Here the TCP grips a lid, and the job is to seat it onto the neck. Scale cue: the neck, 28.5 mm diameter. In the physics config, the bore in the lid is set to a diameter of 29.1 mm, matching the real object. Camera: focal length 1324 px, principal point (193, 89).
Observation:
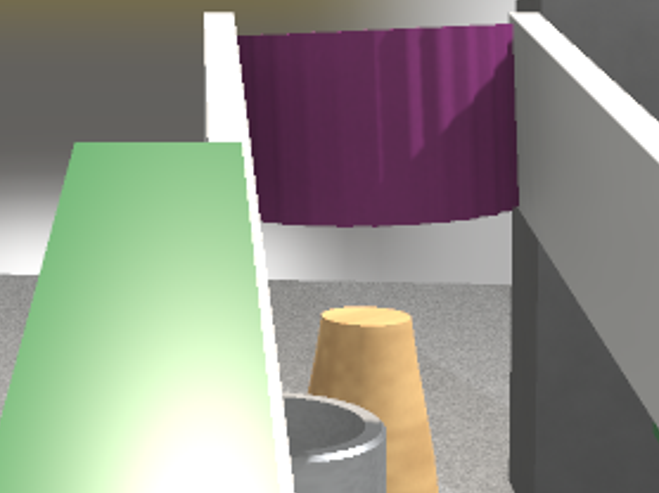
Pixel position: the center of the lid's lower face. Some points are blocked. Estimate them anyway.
(376, 206)

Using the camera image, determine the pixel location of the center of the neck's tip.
(269, 421)

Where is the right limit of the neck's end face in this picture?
(382, 425)

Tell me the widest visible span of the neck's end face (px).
224

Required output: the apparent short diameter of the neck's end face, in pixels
65

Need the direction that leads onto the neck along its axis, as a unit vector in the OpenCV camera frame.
[0.00, 1.00, 0.04]

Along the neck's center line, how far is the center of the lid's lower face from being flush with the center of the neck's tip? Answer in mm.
26 mm

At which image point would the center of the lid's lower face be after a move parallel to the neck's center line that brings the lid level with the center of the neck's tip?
(374, 415)

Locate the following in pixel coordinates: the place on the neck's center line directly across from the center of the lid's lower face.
(270, 208)

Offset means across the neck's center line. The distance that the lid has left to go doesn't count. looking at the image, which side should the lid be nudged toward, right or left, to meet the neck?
left

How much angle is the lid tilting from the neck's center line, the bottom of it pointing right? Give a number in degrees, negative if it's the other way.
3

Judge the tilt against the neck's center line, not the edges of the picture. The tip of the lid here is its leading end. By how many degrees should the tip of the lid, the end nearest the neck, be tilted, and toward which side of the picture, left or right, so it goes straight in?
3° to the left

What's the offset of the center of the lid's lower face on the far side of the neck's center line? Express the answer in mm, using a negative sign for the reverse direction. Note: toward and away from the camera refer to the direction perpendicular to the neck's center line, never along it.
4

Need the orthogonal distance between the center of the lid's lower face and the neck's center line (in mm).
13
